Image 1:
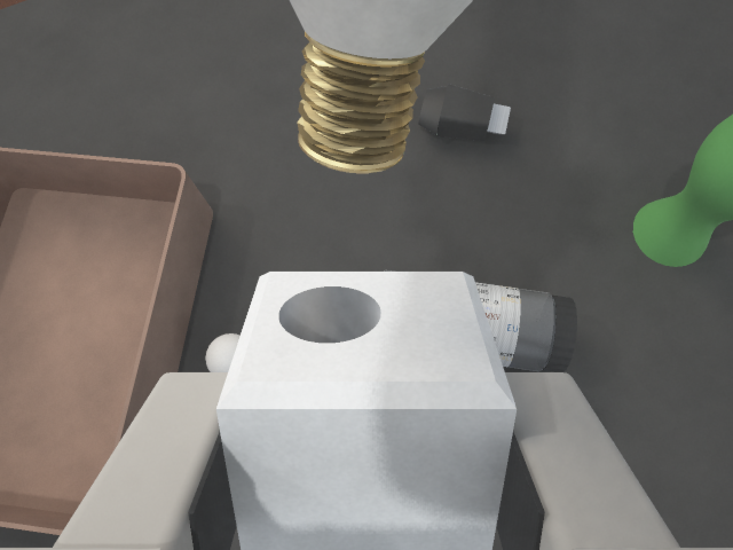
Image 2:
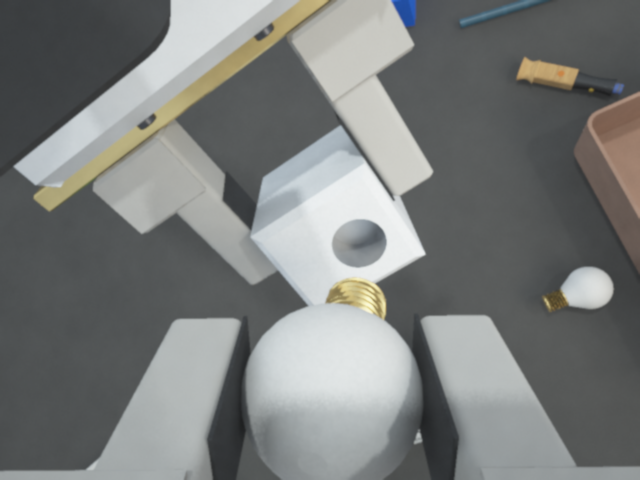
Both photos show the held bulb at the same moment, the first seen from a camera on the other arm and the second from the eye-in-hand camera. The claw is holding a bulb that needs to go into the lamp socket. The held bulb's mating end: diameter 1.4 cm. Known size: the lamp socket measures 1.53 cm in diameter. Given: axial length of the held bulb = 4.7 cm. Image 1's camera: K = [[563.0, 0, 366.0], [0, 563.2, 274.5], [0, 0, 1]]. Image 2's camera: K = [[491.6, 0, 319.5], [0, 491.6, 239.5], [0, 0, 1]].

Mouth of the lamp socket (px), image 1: [330, 312]
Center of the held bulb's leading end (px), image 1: [351, 146]
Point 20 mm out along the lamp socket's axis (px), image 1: [325, 185]
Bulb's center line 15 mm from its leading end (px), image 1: [367, 24]
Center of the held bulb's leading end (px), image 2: [356, 302]
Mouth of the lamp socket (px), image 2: [359, 243]
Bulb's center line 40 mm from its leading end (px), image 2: [322, 427]
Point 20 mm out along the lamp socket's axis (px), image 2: [367, 283]
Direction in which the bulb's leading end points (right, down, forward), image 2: [0.20, -0.38, 0.90]
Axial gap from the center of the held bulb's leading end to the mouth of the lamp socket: 25 mm
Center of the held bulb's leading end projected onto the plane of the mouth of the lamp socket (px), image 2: [348, 249]
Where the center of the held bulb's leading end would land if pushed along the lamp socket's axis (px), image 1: [353, 313]
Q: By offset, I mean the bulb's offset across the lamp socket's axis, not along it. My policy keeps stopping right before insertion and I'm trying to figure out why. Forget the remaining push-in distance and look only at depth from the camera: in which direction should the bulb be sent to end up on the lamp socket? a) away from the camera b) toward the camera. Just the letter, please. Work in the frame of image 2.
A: b
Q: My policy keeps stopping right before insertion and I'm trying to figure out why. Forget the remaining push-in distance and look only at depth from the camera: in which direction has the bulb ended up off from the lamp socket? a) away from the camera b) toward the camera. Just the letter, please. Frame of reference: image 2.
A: a
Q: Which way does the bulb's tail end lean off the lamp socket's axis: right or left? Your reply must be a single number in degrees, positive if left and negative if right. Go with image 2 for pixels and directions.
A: 12.0
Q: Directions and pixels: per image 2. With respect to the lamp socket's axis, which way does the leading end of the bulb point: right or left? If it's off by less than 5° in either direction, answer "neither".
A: Right
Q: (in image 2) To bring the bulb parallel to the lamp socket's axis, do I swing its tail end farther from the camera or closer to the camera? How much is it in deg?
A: Farther, 7.4°
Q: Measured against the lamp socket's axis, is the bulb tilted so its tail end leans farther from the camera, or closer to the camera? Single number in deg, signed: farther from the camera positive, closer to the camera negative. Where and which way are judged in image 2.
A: -7.4
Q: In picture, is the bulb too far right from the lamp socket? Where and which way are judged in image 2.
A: No
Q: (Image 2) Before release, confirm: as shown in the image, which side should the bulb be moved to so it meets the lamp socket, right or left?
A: Right
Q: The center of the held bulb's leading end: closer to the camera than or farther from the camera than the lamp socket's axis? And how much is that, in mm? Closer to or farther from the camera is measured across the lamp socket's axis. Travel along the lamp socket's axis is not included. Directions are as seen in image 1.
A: 0 mm
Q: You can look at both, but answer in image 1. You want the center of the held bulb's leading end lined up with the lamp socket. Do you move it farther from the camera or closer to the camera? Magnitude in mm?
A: 0 mm
